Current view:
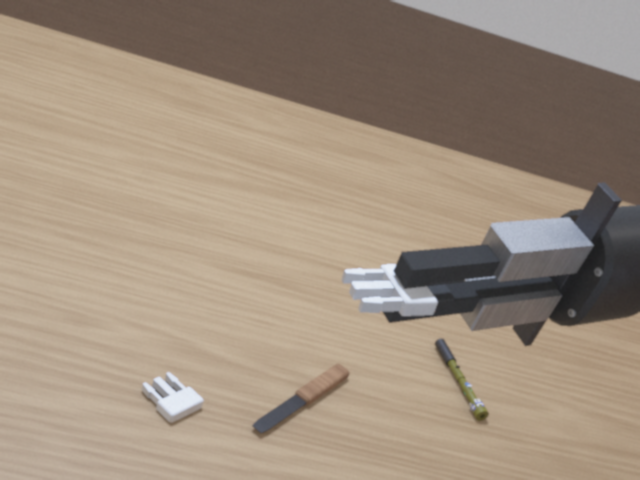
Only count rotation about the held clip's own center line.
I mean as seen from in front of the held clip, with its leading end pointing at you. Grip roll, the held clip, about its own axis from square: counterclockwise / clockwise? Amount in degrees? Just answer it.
counterclockwise, 8.9°
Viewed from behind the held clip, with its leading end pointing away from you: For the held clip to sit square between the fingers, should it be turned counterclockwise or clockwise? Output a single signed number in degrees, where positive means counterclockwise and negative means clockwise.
+8.9
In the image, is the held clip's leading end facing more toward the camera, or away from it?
toward
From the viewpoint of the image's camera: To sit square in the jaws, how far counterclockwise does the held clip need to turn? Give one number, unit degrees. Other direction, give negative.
-8.9
